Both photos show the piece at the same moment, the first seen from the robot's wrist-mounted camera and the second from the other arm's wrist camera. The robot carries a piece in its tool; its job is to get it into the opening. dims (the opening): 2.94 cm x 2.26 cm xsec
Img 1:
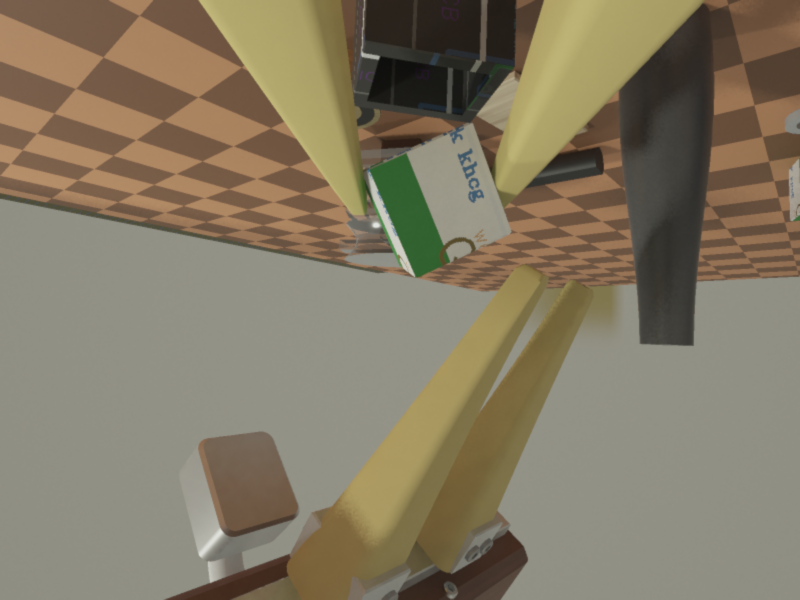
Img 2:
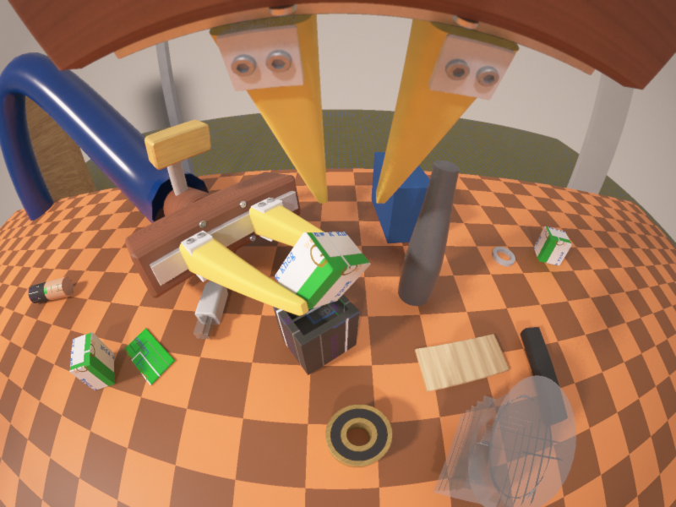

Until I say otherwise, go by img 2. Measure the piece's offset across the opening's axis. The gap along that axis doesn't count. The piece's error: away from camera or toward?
Toward the camera.
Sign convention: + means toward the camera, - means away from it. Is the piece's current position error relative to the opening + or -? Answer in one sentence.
The error is +.
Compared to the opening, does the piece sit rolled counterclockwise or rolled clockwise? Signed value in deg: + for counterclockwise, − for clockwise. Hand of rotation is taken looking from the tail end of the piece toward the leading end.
+4
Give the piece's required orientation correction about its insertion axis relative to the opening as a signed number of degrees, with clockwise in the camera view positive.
4°
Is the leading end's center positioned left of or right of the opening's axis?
left
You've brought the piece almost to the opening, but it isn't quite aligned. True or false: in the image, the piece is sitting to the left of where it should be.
True
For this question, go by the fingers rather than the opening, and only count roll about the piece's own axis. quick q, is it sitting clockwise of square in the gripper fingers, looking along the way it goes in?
yes
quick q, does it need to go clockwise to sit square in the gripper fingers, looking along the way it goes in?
no
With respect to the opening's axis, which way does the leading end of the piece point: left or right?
left
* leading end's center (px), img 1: (410, 148)
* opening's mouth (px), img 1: (425, 88)
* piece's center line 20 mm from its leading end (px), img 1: (438, 217)
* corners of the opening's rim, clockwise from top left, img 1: (379, 55), (491, 75), (462, 115), (366, 101)
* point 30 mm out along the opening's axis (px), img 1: (421, 195)
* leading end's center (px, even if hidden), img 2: (306, 289)
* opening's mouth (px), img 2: (315, 308)
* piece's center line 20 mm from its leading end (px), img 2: (327, 264)
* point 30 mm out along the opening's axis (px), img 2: (311, 271)
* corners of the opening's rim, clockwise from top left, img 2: (282, 307), (325, 284), (348, 309), (303, 335)
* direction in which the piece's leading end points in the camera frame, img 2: [-0.55, 0.68, 0.49]
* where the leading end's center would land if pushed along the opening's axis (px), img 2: (309, 310)
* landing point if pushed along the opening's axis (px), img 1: (413, 85)
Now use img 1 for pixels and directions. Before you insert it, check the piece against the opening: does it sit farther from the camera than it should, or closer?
Closer
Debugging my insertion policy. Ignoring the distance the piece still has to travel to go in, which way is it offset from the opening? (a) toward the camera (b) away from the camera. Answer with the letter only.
a
